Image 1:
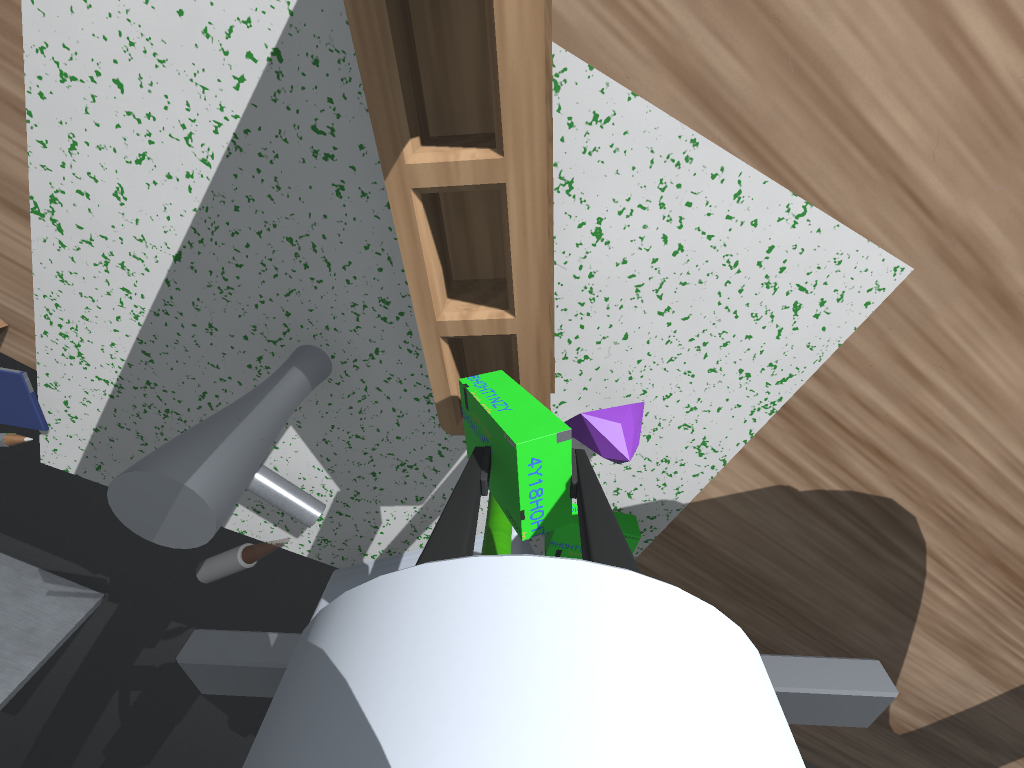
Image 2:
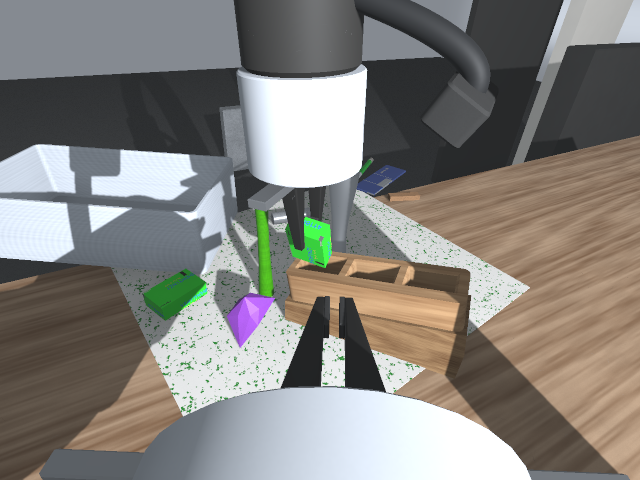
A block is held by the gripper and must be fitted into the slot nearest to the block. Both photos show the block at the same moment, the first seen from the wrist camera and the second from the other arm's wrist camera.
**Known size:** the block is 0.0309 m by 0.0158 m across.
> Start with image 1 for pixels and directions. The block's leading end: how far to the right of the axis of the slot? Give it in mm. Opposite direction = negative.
1.5
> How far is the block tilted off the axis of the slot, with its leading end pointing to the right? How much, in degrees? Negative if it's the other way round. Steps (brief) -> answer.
Leading end at (484, 414)
30 mm back along its center line: (518, 454)
If it were straight, that would be at (475, 480)
The difference has a component of 38.8 px to the right
At about 3.3 px/mm, that's 38.8 / 3.3 = 11.8 mm
Its tail end leans asin(11.8 / 30) = 23° that way, so its leading end points to the left
Final answer: -23
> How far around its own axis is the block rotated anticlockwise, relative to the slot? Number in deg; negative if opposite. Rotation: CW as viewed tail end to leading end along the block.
-3
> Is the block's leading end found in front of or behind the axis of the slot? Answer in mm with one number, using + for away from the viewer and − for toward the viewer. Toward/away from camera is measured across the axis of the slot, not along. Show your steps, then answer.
Image 1: leading end at (484, 414), slot at (484, 383)
Image 2: leading end at (312, 254), slot at (321, 262)
Let g be the gap along the axis, d the offset away from image 1's camera, and s the offset to the right in image 1
s ≈ 1.5 mm
In image 1 it looks 10.8 mm out along the axis: 0.63 g + 0.78 d - 0.01 s = 10.8
In image 2 it looks -7.1 mm across the axis (right is positive): -0.78 d - 0.63 s = -7.1
Solving: g = 7.4 mm, d = 7.9 mm
Final answer: 7.9
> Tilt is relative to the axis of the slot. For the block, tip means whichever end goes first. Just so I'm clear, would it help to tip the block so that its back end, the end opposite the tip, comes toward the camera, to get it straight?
No
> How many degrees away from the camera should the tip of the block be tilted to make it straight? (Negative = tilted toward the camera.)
-20°
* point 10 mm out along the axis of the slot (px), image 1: (481, 401)
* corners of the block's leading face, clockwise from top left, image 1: (458, 379), (501, 369), (507, 445), (467, 456)
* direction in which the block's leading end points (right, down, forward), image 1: [-0.40, -0.35, 0.85]
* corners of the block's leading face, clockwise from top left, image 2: (300, 241), (332, 253), (325, 268), (292, 256)
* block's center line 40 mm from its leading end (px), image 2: (308, 232)
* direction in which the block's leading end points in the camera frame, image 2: [0.06, 0.47, 0.88]
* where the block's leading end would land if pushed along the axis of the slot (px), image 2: (313, 261)
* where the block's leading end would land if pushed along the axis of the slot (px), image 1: (485, 400)
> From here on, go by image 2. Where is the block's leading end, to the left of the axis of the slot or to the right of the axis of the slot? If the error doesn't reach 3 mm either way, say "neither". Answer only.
left
